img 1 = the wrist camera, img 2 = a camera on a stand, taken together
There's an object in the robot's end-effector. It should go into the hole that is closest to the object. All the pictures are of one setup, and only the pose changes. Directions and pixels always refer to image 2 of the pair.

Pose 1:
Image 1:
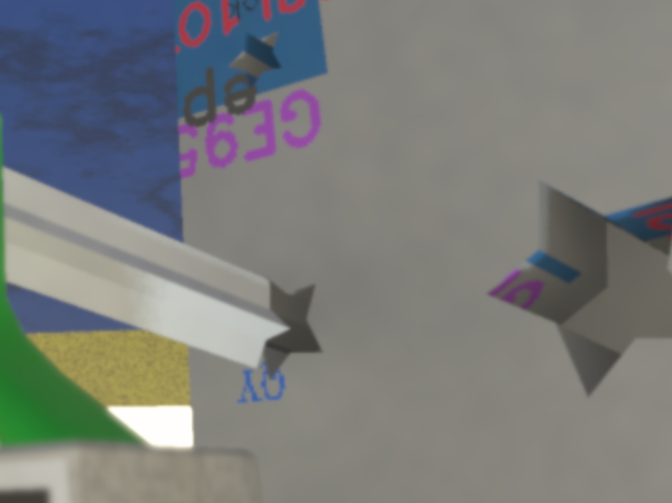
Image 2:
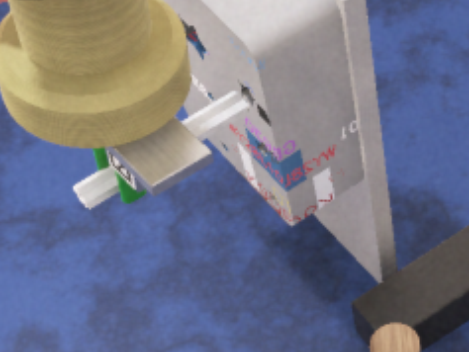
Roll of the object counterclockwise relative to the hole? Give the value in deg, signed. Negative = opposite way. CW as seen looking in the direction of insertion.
21

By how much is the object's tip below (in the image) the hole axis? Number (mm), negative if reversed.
1.1
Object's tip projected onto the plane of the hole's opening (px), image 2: (249, 96)
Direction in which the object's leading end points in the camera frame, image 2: [0.75, -0.55, 0.36]

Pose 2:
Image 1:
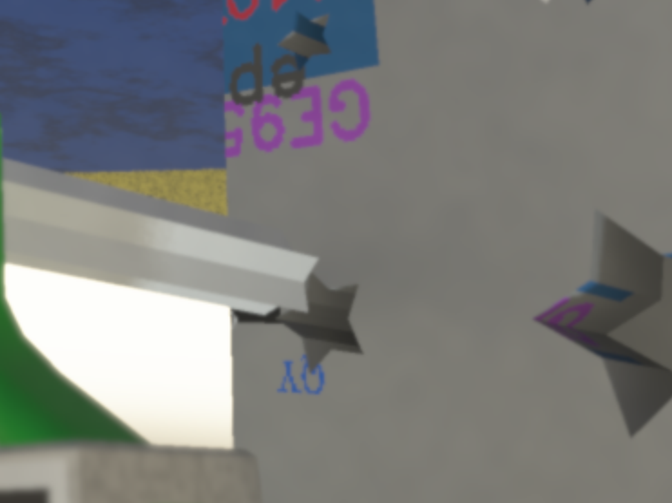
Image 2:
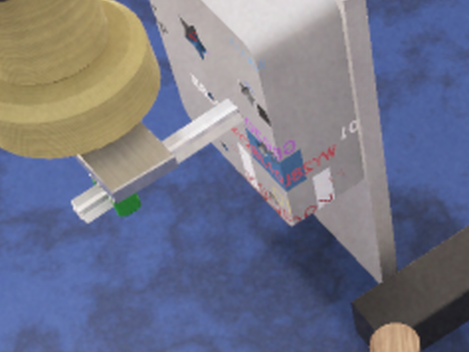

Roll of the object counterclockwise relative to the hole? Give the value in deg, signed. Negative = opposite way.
-16

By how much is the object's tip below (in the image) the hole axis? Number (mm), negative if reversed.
2.7
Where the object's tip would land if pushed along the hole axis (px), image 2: (249, 101)
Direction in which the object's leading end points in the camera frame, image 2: [0.72, -0.59, 0.37]

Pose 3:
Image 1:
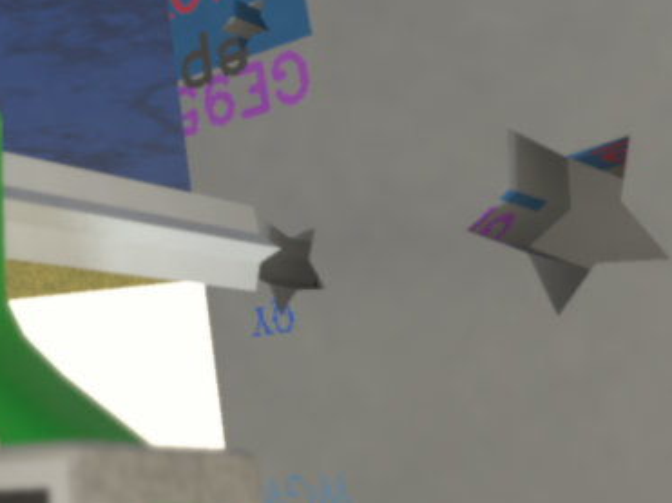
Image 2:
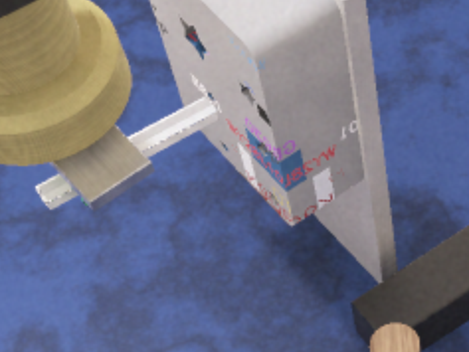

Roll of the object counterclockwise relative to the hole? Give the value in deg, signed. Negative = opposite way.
26

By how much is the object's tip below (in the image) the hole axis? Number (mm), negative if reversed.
-2.7
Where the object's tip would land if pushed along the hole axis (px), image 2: (242, 88)
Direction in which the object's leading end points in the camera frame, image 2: [0.77, -0.52, 0.38]

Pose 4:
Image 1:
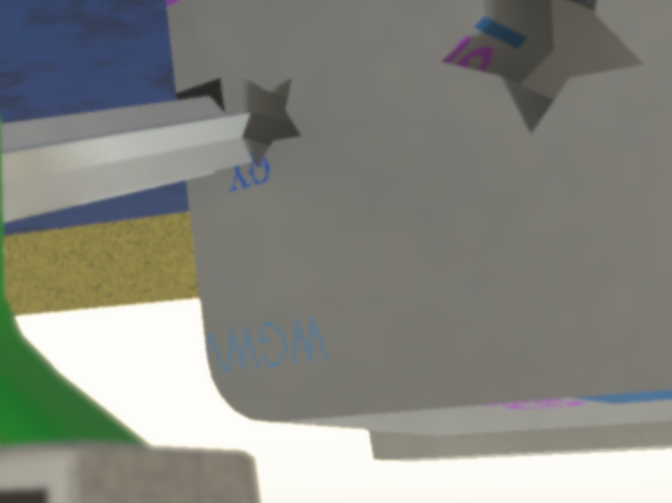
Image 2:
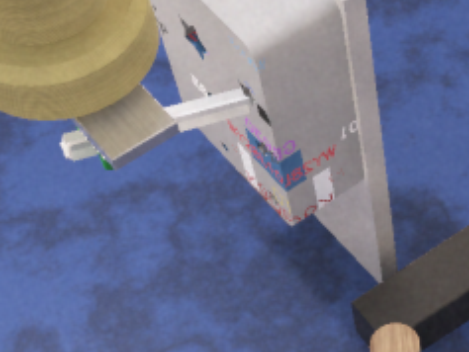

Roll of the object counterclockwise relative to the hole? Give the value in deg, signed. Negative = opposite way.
-17

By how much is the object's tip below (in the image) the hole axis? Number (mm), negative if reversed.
1.8
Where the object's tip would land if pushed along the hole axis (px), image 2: (252, 96)
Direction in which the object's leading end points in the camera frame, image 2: [0.74, -0.32, 0.59]

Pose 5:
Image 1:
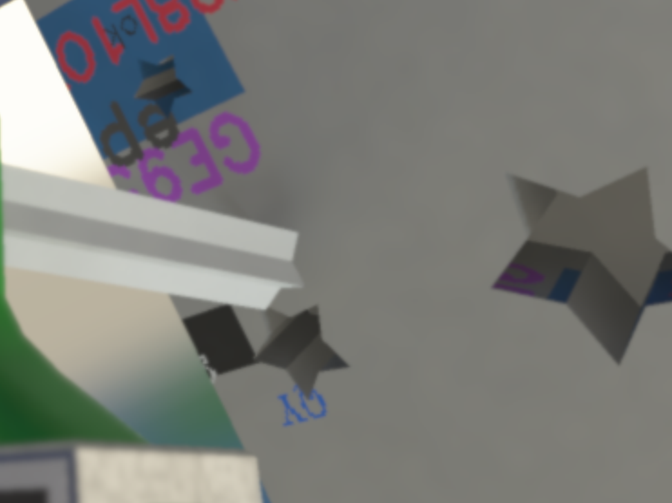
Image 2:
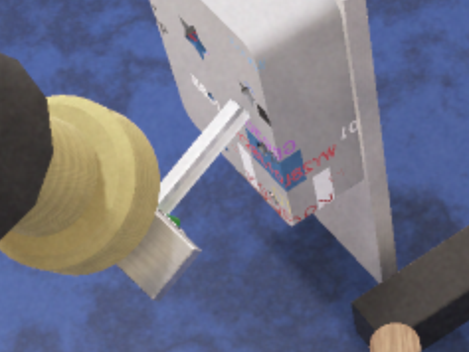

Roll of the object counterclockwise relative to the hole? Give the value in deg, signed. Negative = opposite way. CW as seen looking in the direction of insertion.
-9

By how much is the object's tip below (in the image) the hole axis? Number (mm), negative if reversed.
3.2
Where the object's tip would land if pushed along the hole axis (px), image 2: (246, 104)
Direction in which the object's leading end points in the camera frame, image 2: [0.65, -0.76, -0.04]

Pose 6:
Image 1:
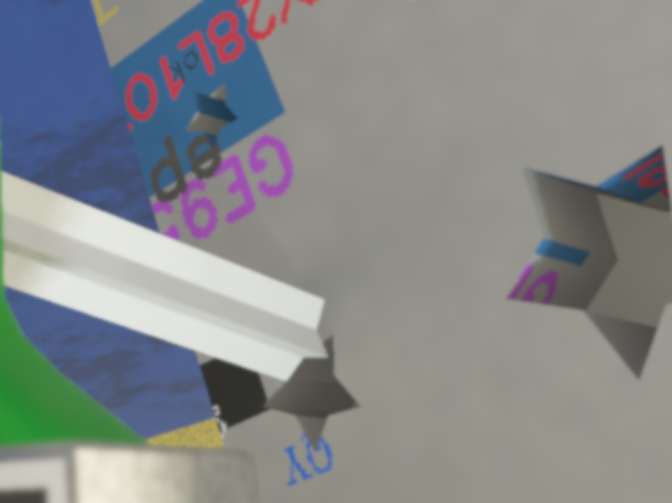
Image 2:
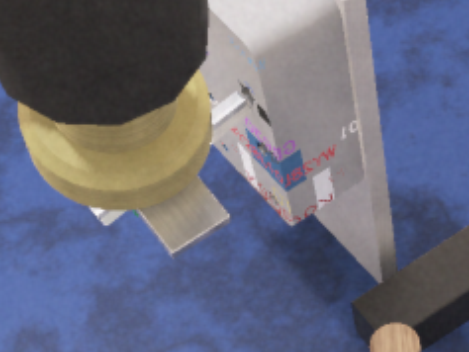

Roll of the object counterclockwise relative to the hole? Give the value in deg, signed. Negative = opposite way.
-14

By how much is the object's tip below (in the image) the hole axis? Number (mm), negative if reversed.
1.9
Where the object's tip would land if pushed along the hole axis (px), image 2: (247, 100)
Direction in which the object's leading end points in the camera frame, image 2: [0.73, -0.64, 0.24]
